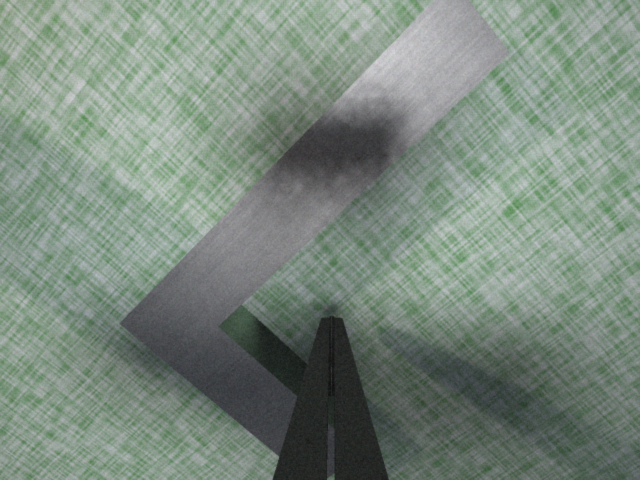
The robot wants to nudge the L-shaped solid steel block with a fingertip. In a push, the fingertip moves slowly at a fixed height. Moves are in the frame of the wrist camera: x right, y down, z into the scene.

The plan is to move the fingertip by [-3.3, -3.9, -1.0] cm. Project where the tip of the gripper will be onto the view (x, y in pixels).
[231, 212]

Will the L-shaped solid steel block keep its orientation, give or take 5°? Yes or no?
Yes
